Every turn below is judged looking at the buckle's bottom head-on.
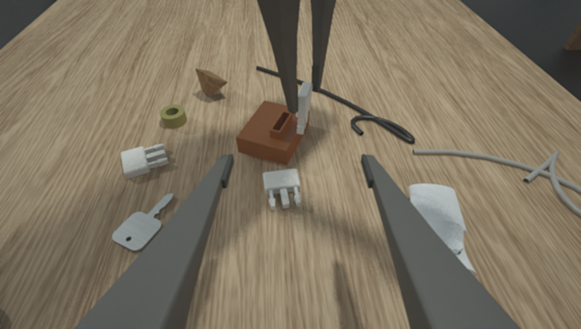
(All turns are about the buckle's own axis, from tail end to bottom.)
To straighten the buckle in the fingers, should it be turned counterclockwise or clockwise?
counterclockwise
